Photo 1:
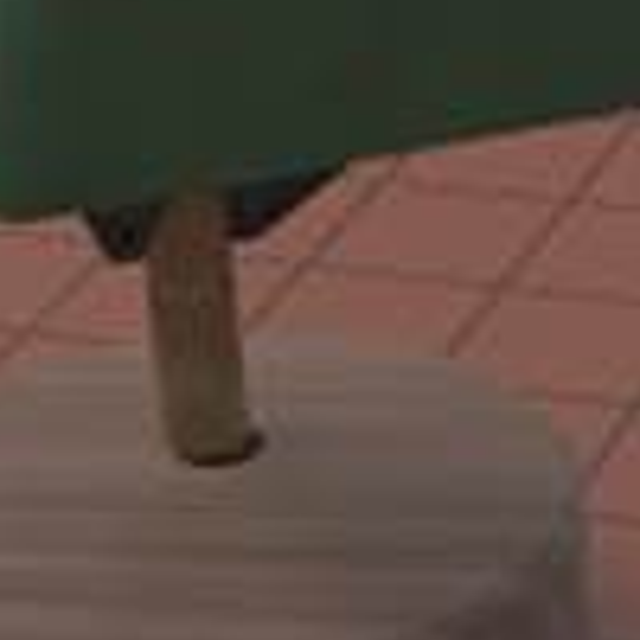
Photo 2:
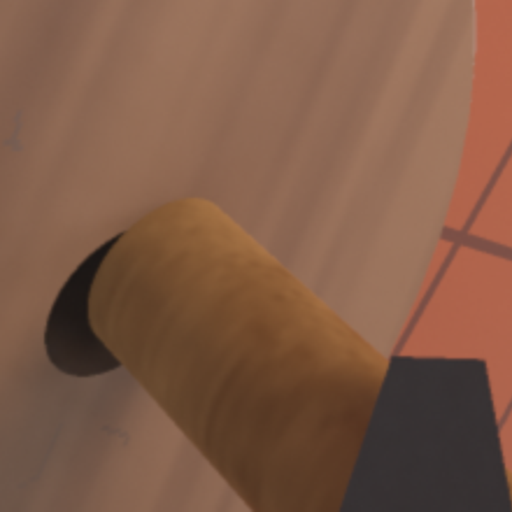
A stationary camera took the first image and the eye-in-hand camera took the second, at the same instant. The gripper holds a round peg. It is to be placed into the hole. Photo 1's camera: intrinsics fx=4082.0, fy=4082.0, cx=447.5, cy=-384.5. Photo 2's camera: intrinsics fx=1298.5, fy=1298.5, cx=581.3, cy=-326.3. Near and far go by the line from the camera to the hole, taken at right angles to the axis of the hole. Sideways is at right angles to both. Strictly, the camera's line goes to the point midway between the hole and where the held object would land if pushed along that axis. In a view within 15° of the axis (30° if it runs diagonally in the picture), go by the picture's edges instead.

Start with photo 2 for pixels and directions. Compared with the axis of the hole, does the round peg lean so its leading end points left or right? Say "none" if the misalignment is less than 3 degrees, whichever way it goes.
none
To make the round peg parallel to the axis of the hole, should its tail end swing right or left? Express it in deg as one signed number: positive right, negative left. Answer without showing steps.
-1
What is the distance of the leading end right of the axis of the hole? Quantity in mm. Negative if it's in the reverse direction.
+3
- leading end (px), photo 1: (205, 436)
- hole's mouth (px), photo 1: (219, 445)
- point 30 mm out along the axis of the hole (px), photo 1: (201, 211)
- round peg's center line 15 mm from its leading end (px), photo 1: (194, 319)
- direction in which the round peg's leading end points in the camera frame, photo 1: [0.07, 0.97, 0.25]
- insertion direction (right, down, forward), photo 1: [0.06, 0.96, 0.27]
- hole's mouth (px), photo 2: (123, 299)
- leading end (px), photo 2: (161, 271)
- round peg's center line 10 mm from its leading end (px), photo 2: (244, 355)
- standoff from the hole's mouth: 0 mm
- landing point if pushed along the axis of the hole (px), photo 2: (158, 269)
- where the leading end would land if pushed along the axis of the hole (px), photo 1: (205, 438)
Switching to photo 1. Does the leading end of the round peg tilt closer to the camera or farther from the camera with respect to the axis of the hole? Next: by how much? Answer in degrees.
1 degree closer
